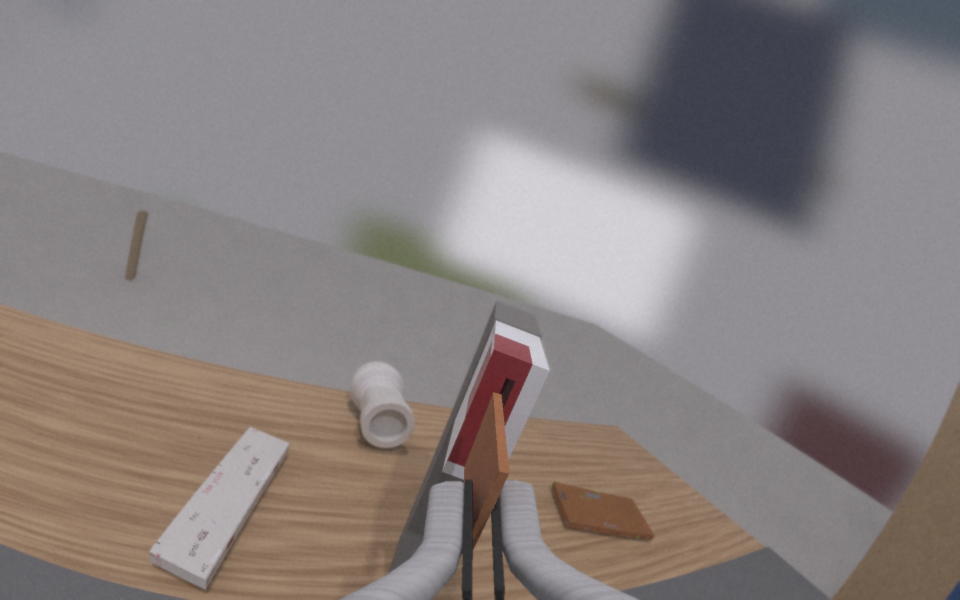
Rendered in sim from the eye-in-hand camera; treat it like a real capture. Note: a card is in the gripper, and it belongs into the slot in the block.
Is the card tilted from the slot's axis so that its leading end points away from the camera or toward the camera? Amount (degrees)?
6 deg toward
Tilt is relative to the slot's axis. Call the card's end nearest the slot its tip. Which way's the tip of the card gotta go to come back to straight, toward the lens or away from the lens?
Away
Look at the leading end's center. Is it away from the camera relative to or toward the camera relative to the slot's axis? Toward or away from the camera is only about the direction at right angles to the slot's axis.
Toward
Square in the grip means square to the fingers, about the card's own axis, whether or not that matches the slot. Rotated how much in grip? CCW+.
-19°
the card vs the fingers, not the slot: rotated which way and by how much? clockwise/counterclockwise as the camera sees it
clockwise, 19°
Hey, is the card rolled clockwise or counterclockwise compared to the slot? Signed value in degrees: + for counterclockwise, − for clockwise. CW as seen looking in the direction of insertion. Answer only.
+3
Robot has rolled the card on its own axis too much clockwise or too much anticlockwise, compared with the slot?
anticlockwise
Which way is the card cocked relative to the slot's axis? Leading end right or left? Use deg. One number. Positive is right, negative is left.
-4
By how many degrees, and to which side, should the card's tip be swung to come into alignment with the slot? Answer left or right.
4 degrees, right
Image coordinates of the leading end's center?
(482, 432)
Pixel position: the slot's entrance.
(494, 417)
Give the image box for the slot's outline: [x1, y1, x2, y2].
[474, 377, 515, 454]
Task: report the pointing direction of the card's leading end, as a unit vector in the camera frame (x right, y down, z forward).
[-0.01, -0.27, 0.96]
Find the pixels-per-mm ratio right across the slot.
3.5
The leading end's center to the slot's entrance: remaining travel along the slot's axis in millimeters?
13 mm
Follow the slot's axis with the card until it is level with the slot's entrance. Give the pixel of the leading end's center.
(484, 412)
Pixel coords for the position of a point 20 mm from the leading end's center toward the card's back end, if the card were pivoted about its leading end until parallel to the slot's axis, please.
(477, 472)
